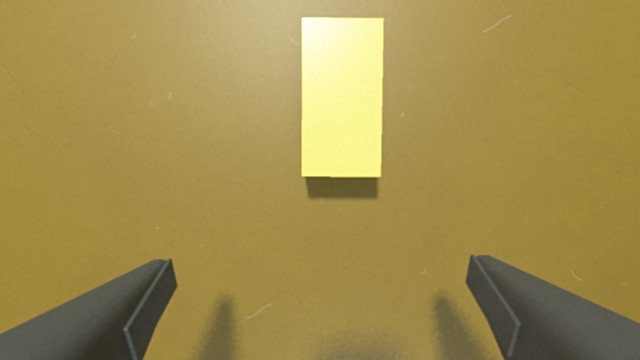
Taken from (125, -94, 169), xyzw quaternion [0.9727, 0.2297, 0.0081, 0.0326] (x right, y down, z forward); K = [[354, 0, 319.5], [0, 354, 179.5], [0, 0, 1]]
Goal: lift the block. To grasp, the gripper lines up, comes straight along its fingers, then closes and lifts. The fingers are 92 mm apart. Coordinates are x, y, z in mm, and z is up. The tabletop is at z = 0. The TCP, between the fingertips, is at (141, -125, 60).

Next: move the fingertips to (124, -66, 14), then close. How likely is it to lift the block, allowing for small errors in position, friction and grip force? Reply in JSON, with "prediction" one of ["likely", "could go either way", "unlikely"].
{"prediction": "likely"}

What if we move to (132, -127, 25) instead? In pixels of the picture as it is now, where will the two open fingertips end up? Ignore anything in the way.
(188, 237) and (411, 234)

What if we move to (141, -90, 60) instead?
(223, 170) and (522, 166)
